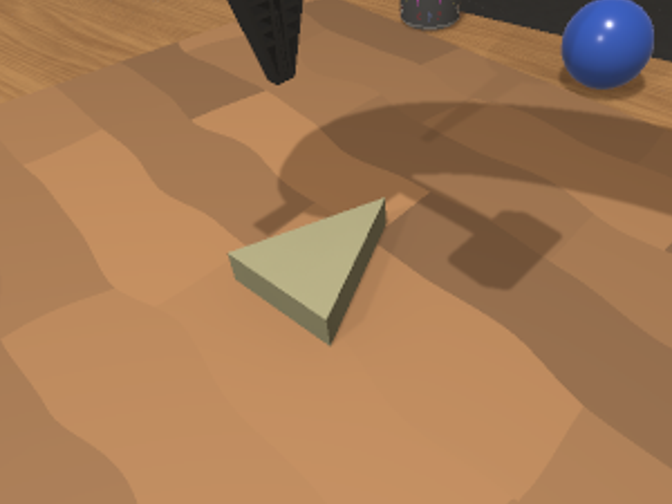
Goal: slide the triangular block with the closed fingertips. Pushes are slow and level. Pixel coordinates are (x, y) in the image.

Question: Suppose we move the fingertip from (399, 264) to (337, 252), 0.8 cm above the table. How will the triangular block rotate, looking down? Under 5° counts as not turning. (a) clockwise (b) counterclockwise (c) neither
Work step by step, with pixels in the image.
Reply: In the image, it goes mostly left.
The center of mass is at (316, 266).
The push's line passes above the center of mass.
Pushing left, above the center of mass, turns it counterclockwise.
Answer: b
